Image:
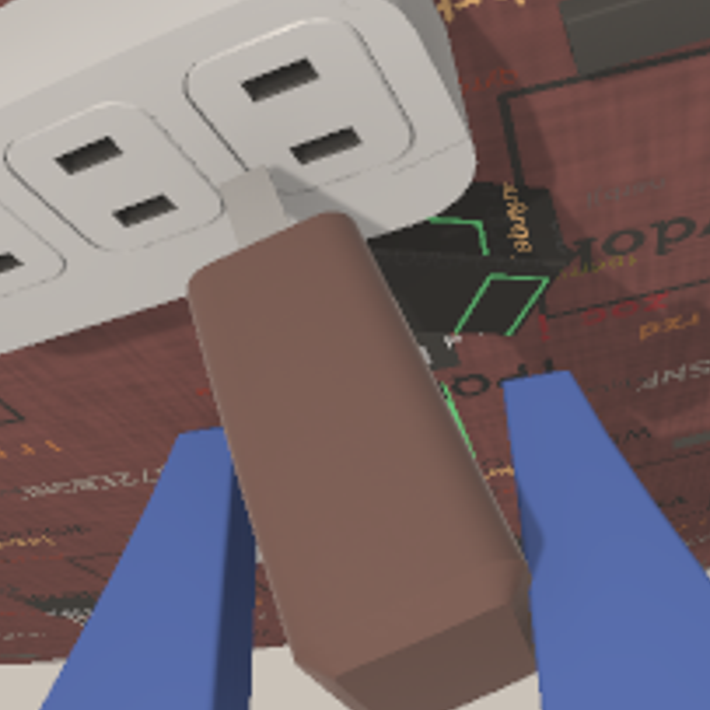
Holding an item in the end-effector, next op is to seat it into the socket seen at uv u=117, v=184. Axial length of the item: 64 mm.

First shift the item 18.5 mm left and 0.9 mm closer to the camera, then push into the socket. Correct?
No. Tilt the item's tail end 11° left and 14° farther from the camera, pivoting on its tip. Roll it 9° counterclockwise, as seen from its tail end. Then make that move, and slide it straight in.
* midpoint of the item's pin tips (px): (260, 211)
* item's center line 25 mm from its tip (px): (314, 351)
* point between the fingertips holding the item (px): (375, 421)
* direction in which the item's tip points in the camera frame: [-0.30, -0.62, 0.72]
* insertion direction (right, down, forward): [-0.08, -0.80, 0.59]
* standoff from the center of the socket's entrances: 3.0 mm
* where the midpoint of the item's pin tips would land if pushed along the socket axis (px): (259, 193)
